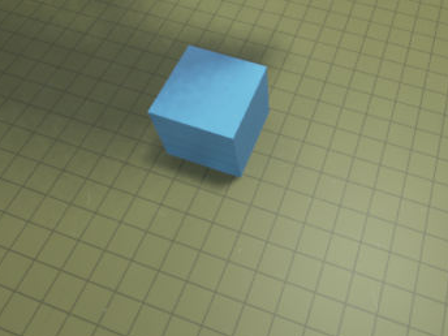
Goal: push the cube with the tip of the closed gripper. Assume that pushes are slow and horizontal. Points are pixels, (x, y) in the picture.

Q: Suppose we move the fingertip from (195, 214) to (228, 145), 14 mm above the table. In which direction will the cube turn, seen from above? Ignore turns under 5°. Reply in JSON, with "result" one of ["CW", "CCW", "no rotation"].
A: {"result": "CCW"}
